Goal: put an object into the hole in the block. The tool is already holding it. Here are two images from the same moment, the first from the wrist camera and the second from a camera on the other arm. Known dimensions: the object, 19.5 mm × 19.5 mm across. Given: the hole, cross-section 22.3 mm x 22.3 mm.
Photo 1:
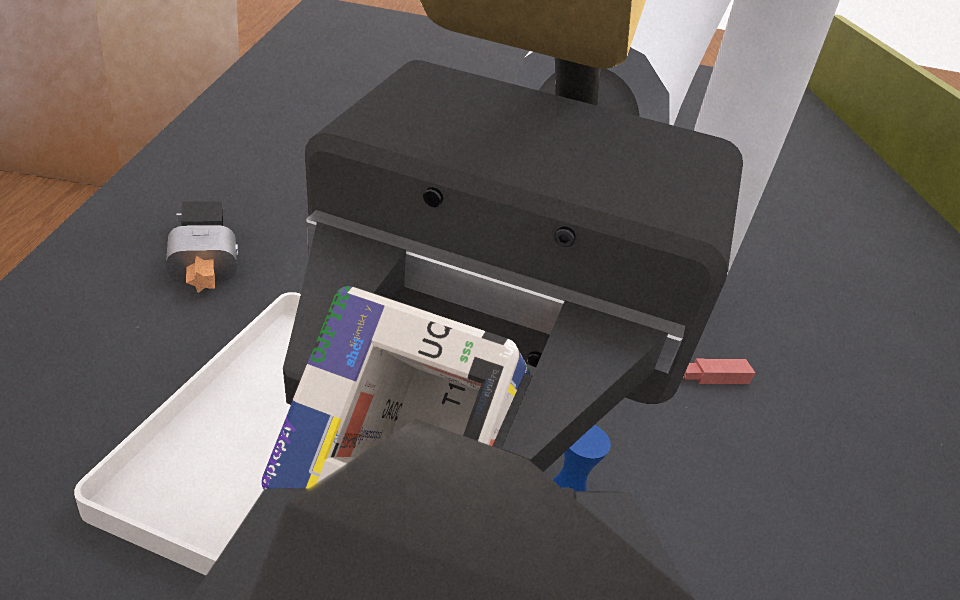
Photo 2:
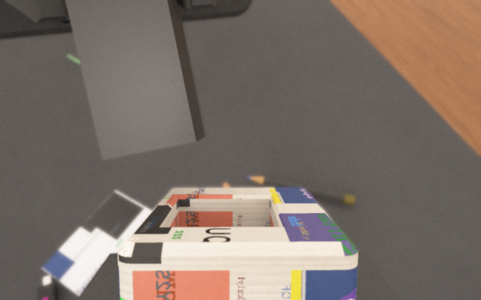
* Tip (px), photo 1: (451,496)
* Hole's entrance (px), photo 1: (404,420)
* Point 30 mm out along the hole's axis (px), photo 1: (355,410)
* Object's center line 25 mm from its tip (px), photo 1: (450,525)
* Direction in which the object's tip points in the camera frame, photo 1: [-0.04, 0.14, 0.99]
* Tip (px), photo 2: (160,146)
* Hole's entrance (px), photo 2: (221,208)
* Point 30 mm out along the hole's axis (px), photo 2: (220,64)
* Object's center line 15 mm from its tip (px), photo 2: (146,82)
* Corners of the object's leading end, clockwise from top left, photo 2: (102,159), (131,150), (205,136), (196,141)
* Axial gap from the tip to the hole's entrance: 12.3 mm
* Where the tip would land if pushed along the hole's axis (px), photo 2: (161,198)
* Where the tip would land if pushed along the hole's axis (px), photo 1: (462,492)
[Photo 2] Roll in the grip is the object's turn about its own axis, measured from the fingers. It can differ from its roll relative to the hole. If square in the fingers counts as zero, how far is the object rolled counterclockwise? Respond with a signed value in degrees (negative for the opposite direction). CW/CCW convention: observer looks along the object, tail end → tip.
-19
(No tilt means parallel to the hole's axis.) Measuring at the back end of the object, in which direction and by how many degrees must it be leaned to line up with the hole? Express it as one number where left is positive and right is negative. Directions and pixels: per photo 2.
-11°
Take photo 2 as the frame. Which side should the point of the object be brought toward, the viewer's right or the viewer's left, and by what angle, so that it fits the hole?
The viewer's left, 11°
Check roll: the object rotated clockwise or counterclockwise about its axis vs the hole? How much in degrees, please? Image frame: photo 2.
0°
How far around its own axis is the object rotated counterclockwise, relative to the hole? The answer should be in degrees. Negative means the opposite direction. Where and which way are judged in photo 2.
0
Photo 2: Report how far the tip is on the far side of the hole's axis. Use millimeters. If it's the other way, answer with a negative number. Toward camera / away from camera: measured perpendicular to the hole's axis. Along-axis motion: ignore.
+10.3
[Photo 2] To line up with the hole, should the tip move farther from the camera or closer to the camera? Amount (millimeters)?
10.3 mm closer
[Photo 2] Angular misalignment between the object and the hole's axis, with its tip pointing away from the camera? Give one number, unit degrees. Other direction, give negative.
-3
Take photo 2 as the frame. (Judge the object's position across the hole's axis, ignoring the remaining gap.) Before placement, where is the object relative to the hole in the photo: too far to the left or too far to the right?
It's too far to the left.
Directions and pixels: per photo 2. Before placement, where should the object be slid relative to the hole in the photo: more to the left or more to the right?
It should be slid more to the right.
